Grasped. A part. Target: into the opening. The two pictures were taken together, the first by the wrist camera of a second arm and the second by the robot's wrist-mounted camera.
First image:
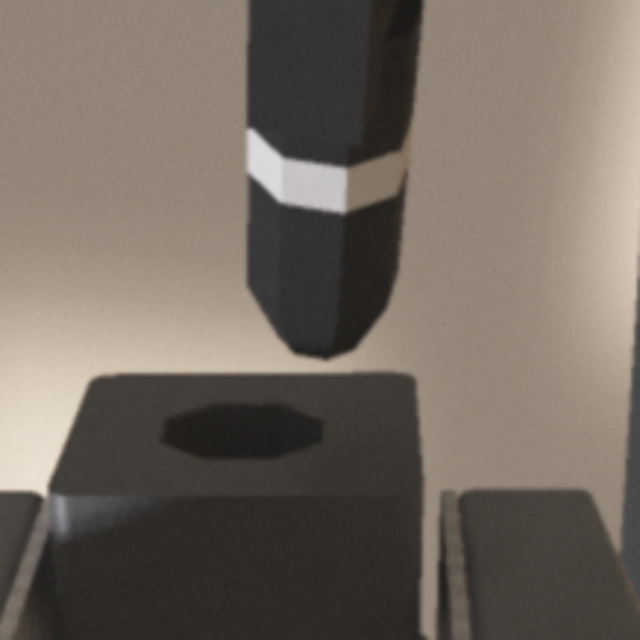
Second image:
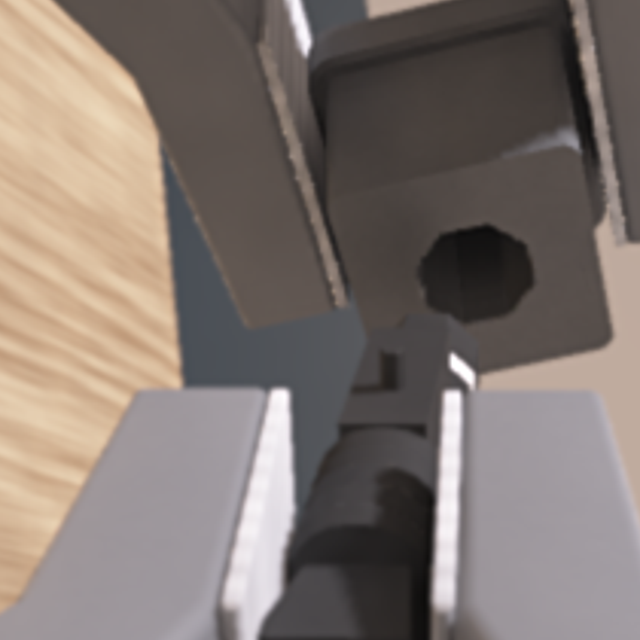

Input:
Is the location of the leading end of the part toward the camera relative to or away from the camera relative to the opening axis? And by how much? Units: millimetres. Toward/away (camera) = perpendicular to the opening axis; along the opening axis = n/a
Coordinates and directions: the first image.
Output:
away, 2.4 mm
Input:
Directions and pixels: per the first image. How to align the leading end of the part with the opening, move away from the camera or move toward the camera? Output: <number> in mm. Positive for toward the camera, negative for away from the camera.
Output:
2.4
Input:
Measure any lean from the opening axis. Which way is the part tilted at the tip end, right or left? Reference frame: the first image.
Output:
Left
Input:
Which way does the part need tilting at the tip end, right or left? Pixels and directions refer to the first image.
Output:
Right
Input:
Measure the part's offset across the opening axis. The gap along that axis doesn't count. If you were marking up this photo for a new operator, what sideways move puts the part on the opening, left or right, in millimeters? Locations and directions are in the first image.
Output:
Left, 4.6 mm
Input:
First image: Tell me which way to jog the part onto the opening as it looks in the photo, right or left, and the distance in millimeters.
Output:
Left, 4.6 millimeters
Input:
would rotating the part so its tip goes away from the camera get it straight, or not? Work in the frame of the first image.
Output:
no
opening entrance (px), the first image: (243, 429)
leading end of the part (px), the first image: (319, 333)
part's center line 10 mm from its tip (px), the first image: (328, 183)
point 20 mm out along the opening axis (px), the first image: (232, 68)
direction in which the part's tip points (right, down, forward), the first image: [-0.02, 0.62, 0.79]
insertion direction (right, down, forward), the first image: [0.02, 0.86, 0.52]
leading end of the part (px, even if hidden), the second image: (433, 347)
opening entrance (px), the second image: (475, 276)
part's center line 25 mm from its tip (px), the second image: (403, 461)
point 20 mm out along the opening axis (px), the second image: (493, 433)
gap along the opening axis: 4.9 mm
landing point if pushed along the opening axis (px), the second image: (430, 311)
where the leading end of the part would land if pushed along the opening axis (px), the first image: (320, 414)
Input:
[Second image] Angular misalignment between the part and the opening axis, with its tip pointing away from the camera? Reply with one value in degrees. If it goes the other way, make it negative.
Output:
20
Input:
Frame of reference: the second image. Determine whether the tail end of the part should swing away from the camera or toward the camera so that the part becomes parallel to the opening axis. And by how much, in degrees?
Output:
away, 20 degrees
